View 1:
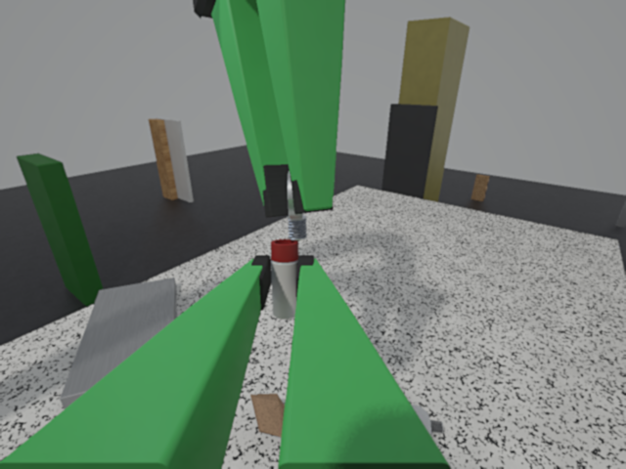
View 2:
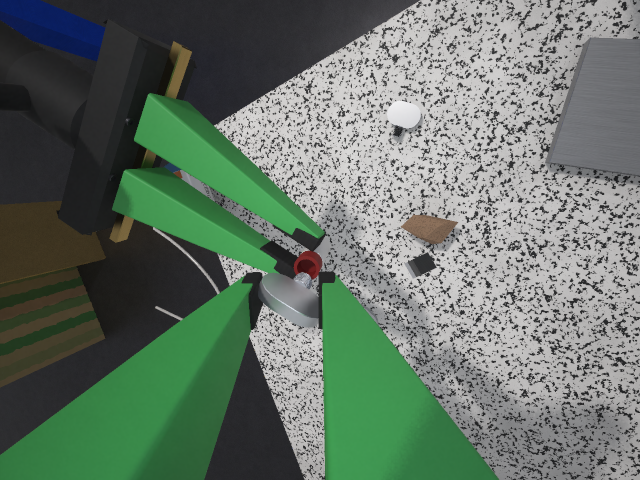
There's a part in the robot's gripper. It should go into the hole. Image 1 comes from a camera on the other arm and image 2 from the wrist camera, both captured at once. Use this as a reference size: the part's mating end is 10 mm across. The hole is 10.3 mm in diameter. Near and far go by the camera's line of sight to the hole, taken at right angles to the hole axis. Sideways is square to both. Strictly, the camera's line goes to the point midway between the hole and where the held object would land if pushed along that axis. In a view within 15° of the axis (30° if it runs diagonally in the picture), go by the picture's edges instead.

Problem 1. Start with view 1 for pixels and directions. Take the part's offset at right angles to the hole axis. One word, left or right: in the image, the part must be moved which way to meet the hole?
left
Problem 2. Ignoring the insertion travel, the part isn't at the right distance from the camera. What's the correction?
Bring it closer to the camera.
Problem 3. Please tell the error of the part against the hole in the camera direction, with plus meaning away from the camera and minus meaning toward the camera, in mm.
+1.5 mm
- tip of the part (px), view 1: (297, 238)
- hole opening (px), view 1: (284, 241)
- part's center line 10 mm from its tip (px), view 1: (297, 218)
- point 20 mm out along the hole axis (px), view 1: (283, 201)
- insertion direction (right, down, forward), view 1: [0.00, 0.98, 0.21]
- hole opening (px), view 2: (306, 268)
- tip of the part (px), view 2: (303, 280)
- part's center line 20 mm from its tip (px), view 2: (292, 297)
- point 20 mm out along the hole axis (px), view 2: (297, 284)
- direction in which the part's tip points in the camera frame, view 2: [0.20, -0.26, 0.94]
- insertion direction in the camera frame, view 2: [0.18, -0.29, 0.94]
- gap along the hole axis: 1.5 mm
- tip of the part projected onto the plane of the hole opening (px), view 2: (304, 279)
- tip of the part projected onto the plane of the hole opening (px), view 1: (297, 240)
